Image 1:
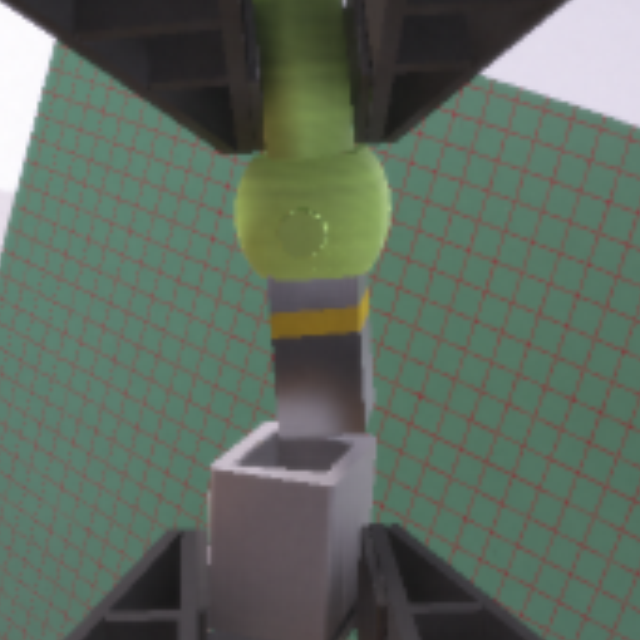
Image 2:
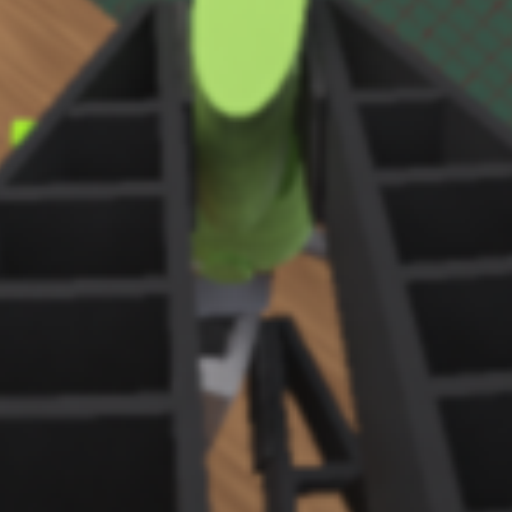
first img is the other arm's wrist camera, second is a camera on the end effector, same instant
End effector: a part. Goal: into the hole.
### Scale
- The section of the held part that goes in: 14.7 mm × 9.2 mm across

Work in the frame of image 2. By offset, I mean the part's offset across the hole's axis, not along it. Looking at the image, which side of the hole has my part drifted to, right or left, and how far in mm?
Right, 2.1 mm
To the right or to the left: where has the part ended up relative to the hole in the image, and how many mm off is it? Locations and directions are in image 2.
To the right, 2.1 mm
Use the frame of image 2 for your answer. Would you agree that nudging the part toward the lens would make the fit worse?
No
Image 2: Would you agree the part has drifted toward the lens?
No
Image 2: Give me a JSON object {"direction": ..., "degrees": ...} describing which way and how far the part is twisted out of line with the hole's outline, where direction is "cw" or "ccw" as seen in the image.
{"direction": "ccw", "degrees": 9}
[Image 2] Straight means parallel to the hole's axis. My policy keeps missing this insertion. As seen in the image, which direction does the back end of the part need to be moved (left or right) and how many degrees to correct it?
Right, 7 degrees
